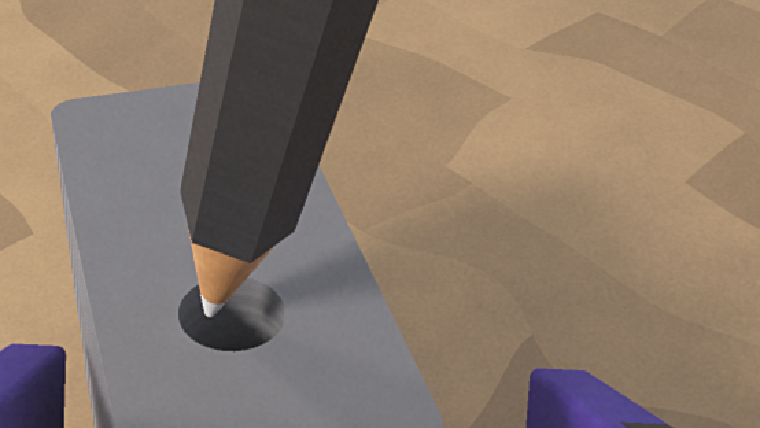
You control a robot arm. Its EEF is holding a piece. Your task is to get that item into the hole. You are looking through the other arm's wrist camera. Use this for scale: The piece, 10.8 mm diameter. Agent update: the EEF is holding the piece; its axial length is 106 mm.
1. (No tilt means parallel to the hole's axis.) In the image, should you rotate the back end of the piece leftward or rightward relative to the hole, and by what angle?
Leftward, 8°
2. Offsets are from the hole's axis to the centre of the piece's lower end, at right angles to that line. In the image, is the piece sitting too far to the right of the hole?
No
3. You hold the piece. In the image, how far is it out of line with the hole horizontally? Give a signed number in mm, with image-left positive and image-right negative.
+2 mm
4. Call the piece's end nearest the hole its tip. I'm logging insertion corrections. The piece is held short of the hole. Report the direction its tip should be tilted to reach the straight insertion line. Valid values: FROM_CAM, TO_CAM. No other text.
TO_CAM
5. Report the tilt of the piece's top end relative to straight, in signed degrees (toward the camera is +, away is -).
+19°
